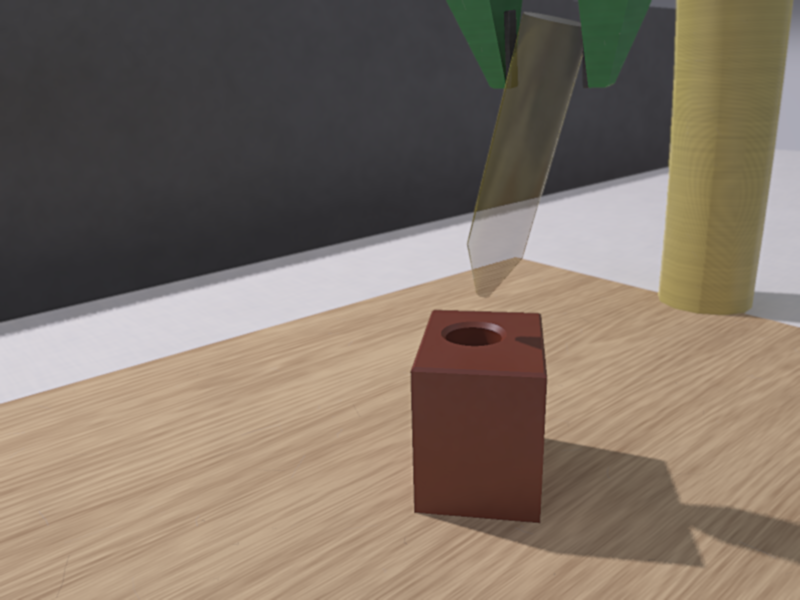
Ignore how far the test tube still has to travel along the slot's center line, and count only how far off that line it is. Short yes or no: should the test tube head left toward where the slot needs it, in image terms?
Yes
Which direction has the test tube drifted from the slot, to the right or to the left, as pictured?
It has drifted to the right.
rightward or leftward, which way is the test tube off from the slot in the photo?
rightward
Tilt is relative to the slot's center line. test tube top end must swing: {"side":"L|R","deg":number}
{"side":"L","deg":12.6}
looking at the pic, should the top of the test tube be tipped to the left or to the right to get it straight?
left
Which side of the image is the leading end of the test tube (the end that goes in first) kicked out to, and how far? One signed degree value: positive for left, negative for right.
12.6°
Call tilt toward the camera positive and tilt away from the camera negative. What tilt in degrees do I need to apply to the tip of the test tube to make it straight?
+8.8°
